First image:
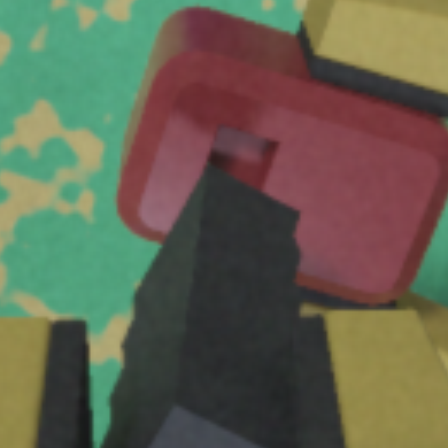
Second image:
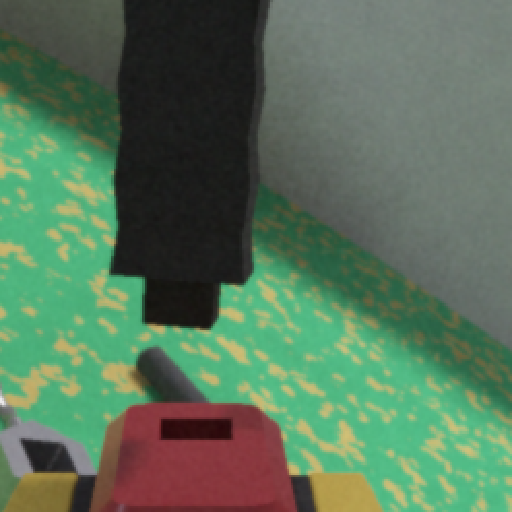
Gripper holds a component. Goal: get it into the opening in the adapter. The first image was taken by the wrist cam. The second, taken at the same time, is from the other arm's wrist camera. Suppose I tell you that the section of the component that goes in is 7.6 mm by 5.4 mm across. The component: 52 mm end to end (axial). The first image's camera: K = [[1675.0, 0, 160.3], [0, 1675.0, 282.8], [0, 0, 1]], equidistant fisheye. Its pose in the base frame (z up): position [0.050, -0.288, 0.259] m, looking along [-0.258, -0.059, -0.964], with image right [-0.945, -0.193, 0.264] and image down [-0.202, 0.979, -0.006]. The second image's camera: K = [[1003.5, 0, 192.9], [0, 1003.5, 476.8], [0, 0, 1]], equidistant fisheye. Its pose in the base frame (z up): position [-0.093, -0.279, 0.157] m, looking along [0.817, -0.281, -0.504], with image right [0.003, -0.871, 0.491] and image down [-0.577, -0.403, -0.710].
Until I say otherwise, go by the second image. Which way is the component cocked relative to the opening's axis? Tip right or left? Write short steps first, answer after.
Tip at [180, 322]
30 mm back along its center line: [195, 48]
If it were straight, that would be at [180, 48]
The difference has a component of 15.5 px right
At about 9.64 px/mm, that's 15.5 / 9.64 = 1.6 mm
Its tail end leans asin(1.6 / 30) = 3° that way, so its tip points left
Final answer: Left
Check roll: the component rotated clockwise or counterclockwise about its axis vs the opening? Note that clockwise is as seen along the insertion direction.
Clockwise
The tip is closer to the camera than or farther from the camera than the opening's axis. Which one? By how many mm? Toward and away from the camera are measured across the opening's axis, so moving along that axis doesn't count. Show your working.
The second image: tip at [180, 322], opening at [196, 428]
The first image: tip at [217, 233], opening at [236, 171]
Let g be the gap along the axis, d the offset away from the second image's camera, and s the offset to the right in the second image
s ≈ -1.7 mm
In the second image it looks 11.7 mm out along the axis: 0.92 g + 0.39 d = 11.7
In the first image it looks -1.9 mm across the axis (right is positive): -0.94 d + 0.35 s = -1.9
Solving: g = 12.1 mm, d = 1.4 mm
Final answer: 1.4 mm farther
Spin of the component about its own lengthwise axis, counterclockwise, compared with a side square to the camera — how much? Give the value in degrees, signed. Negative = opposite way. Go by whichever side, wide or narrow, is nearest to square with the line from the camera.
-10
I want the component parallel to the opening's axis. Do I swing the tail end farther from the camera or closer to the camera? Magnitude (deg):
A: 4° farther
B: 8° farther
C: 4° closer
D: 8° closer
C
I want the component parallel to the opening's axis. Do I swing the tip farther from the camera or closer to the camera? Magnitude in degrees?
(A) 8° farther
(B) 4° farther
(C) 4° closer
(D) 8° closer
B
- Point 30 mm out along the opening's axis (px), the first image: [242, 310]
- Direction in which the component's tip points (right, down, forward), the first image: [0.07, -0.37, 0.93]
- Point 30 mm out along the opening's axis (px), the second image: [196, 163]
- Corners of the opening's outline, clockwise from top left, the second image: [160, 418], [231, 418], [233, 438], [159, 438]
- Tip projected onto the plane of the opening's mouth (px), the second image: [181, 423]
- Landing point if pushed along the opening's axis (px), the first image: [216, 182]
